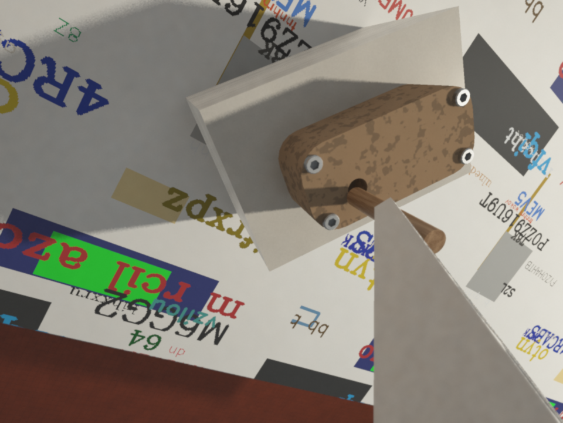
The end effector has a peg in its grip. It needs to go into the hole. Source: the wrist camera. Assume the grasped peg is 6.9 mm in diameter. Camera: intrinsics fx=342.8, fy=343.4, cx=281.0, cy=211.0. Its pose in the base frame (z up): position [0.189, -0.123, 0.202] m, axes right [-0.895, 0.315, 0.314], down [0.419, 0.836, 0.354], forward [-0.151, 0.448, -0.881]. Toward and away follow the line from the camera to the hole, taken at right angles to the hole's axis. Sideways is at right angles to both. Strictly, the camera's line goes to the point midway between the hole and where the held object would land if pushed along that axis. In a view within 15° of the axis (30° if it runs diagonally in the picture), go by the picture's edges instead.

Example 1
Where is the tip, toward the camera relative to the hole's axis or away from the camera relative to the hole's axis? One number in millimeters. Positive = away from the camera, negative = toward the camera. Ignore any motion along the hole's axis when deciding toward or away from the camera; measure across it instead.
-0.6
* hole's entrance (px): [357, 188]

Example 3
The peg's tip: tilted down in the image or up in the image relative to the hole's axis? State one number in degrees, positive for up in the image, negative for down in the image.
-1

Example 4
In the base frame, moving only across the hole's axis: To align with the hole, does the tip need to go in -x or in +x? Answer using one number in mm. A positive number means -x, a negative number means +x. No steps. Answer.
2.5

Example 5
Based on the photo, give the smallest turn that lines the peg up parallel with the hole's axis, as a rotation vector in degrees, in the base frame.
[-2, 0, 0]
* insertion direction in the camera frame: [-0.31, -0.35, 0.88]
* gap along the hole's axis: 2.2 mm

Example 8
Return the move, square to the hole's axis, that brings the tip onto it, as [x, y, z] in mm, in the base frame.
[-2.5, -1.3, 0.0]
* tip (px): [355, 196]

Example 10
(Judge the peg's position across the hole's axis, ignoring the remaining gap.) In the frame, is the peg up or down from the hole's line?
It's down from the line in the frame.

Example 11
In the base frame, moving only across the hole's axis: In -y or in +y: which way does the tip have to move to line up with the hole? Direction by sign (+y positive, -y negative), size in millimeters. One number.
-1.3
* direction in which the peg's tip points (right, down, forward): [-0.30, -0.32, 0.90]
